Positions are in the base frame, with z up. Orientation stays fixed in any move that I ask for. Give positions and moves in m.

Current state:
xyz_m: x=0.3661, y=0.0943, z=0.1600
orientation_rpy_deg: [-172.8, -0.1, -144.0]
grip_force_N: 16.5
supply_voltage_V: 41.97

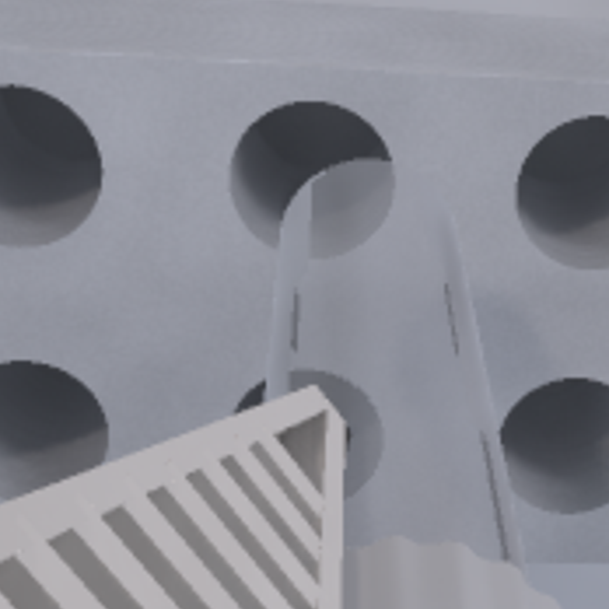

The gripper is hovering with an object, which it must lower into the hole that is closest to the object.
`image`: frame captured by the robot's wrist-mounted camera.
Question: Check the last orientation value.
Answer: [-172.8, -0.1, -144.0]
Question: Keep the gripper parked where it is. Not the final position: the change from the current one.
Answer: x=0.0000, y=0.0000, z=0.0000
